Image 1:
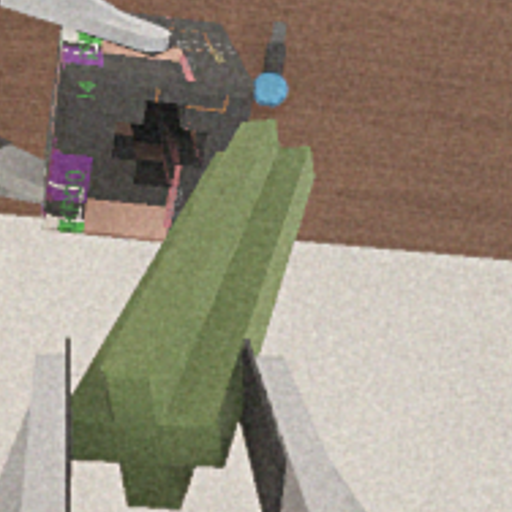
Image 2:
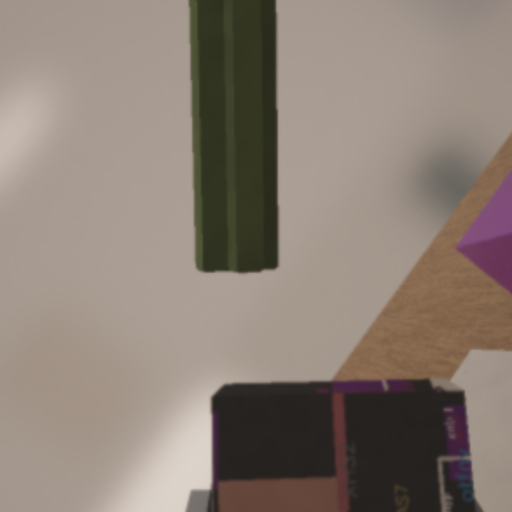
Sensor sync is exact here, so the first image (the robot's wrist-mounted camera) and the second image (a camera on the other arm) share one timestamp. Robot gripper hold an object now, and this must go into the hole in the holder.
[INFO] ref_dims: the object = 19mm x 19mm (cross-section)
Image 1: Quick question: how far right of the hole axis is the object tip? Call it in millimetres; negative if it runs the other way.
20.5
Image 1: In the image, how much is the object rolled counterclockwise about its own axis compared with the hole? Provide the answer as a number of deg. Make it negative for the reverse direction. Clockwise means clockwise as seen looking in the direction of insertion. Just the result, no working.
18
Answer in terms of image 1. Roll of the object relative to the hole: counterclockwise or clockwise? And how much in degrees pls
Counterclockwise, 18 degrees
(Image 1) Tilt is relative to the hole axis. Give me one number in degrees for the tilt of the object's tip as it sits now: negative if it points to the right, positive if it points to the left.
-17°
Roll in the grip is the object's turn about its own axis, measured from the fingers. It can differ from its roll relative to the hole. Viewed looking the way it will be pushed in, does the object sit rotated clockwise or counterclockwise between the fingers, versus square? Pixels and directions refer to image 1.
counterclockwise
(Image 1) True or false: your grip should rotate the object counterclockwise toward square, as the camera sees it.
False
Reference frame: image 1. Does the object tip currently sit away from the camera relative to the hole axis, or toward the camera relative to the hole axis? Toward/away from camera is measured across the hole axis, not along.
Toward
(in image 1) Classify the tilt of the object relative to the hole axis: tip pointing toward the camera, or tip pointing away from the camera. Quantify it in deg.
Away, 9 degrees
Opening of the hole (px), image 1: (159,145)
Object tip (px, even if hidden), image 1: (265,163)
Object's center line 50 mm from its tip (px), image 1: (217,270)
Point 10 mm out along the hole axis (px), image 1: (163,162)
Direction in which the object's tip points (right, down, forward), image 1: [0.32, -0.29, 0.90]
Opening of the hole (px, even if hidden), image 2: (293,391)
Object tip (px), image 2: (237,270)
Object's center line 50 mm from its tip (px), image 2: (233,56)
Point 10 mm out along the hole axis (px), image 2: (292,343)
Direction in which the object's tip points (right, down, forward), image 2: [0.01, 0.99, 0.11]
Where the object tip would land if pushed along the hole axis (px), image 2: (239,399)
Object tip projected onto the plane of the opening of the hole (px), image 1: (240,110)
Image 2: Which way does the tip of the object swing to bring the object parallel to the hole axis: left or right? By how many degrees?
Right, 1 degree
